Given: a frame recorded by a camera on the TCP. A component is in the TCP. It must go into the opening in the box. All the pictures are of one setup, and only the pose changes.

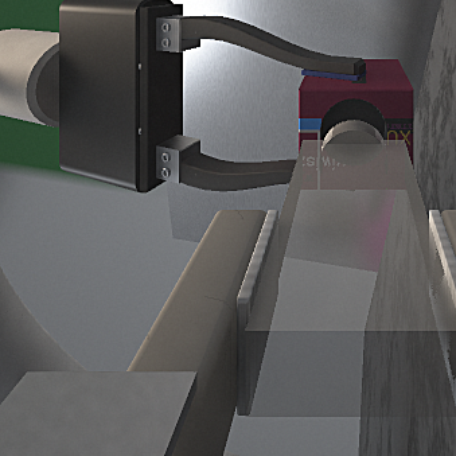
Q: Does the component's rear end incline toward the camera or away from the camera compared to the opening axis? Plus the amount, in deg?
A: 0.0°
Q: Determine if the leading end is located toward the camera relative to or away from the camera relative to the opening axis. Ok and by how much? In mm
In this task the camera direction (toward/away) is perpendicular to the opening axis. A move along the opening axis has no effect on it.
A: 0.0 mm
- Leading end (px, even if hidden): [353, 150]
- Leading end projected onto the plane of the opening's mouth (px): [353, 132]

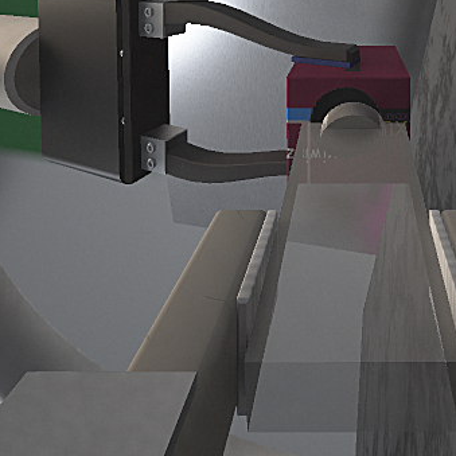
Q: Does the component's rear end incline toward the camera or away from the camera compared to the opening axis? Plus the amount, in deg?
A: Away, 7.0°
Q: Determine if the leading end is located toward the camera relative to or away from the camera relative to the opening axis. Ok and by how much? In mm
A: Away, 0.1 mm
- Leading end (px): [353, 130]
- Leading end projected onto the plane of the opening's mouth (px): [353, 123]
